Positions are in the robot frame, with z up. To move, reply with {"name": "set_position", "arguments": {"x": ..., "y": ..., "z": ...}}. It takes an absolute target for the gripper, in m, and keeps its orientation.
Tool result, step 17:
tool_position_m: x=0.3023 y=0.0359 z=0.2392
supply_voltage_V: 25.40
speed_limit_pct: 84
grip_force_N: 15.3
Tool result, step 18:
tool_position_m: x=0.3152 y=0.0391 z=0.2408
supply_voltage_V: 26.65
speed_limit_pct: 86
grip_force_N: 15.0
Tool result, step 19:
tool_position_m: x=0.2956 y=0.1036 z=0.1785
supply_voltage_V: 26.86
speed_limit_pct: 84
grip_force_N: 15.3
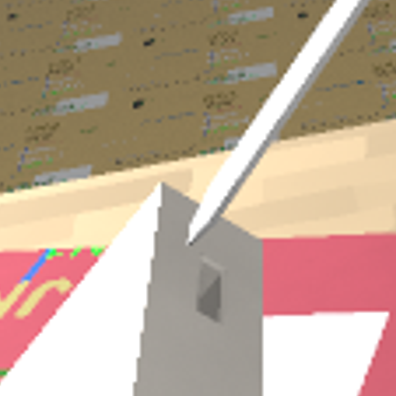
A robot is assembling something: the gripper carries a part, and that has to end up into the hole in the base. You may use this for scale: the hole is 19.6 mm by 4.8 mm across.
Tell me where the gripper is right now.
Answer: x=0.2956 y=0.1036 z=0.1785
